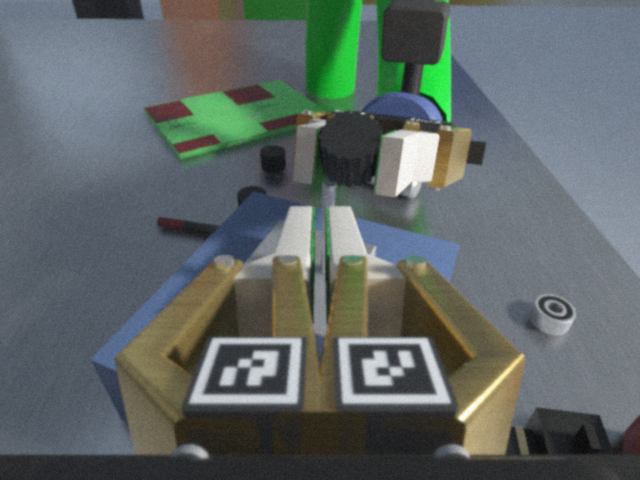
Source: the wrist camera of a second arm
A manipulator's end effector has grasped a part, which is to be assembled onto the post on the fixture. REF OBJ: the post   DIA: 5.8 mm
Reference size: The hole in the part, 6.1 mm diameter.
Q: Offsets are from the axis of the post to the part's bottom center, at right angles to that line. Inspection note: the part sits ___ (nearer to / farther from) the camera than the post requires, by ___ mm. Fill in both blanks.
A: Nearer to, 2.1 mm
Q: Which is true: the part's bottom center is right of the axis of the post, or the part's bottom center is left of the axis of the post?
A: Right
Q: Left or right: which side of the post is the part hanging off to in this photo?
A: right
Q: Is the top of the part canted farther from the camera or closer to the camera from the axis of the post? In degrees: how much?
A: Closer, 22°
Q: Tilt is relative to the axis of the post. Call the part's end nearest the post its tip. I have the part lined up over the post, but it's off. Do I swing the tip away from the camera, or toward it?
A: Toward the camera.
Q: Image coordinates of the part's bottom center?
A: (351, 163)
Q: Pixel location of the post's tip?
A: (329, 181)
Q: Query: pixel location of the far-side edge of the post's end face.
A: (329, 178)
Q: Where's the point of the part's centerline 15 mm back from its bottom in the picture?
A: (350, 138)
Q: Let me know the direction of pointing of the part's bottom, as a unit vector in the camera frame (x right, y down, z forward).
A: [0.06, 0.49, 0.87]
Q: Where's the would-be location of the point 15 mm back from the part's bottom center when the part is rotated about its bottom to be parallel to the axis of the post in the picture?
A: (353, 129)
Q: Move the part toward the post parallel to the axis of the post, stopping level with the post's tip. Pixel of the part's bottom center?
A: (349, 185)
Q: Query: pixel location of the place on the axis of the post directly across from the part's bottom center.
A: (330, 160)
